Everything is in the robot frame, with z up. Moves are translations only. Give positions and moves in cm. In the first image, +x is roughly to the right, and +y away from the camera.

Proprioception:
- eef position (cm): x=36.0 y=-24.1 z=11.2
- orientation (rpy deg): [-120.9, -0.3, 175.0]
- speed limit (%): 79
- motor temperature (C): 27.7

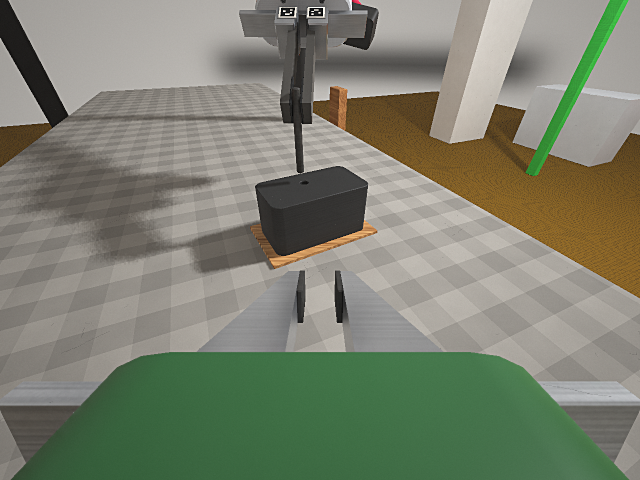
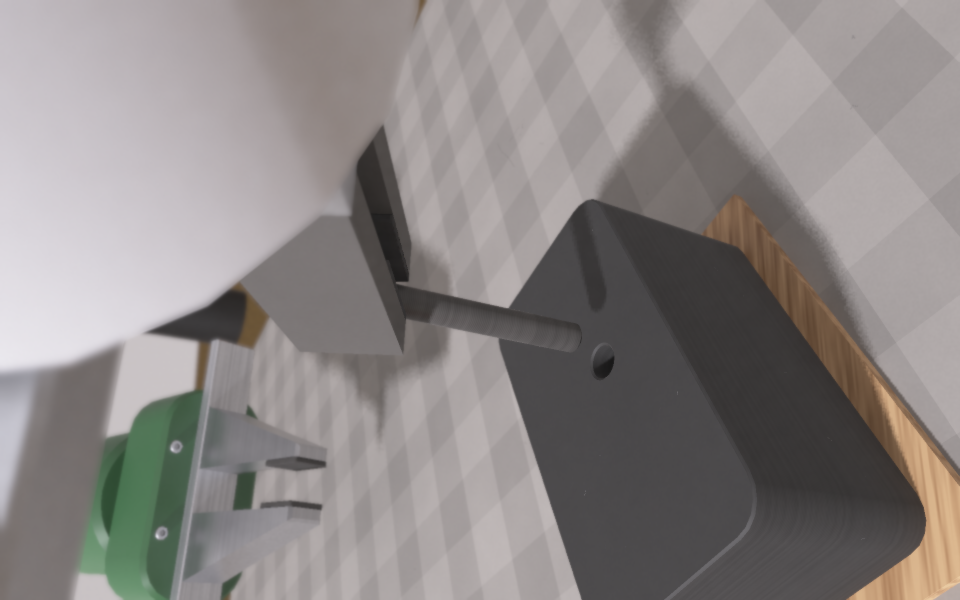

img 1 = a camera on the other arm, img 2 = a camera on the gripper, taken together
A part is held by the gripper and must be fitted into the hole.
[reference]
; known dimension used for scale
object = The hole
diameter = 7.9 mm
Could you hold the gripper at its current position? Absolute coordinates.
x=36.0 y=-24.1 z=11.2
